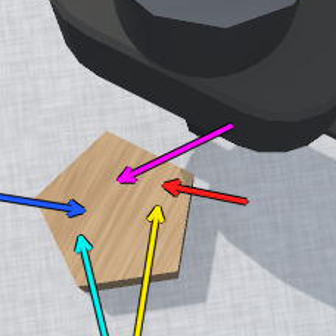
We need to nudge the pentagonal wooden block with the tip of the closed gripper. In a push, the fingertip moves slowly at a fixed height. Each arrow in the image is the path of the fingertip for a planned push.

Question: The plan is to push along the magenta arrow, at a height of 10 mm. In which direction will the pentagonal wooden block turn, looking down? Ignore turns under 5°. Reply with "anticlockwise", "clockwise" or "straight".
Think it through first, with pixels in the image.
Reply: The push goes from (230, 126) to (120, 179).
In the image, it goes mostly left.
The center of mass is at (120, 217).
The push's line passes above the center of mass.
Pushing left, above the center of mass, turns it counterclockwise.
Answer: anticlockwise
